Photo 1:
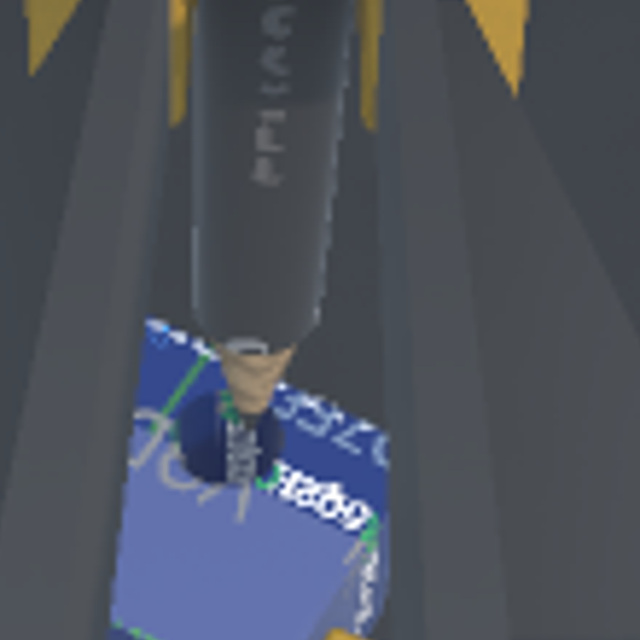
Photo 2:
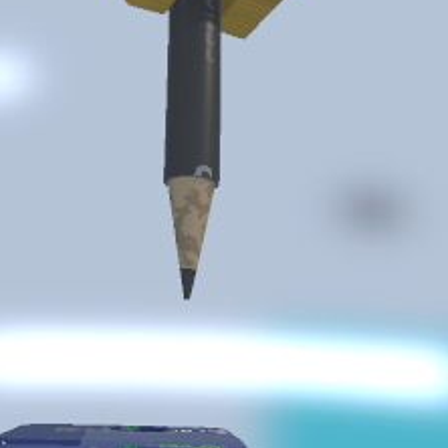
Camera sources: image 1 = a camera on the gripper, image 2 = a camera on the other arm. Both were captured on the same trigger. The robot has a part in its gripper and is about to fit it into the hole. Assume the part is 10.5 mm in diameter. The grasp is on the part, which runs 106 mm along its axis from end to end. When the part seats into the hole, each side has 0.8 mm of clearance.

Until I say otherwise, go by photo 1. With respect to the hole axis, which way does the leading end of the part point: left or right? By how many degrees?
Left, 1°

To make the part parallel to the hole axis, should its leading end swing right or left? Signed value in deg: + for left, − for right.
-1

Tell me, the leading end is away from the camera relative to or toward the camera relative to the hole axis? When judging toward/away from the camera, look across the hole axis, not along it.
Toward

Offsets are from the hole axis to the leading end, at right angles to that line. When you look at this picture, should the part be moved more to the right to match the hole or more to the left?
left

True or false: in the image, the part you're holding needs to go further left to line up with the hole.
True
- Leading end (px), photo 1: (248,427)
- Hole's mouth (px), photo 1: (227,437)
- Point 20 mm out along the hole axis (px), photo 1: (226,342)
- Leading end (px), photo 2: (186,299)
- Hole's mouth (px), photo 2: (140,429)
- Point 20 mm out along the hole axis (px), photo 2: (142,329)
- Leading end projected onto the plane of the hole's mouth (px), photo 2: (184,434)
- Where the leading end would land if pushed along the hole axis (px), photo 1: (248,541)
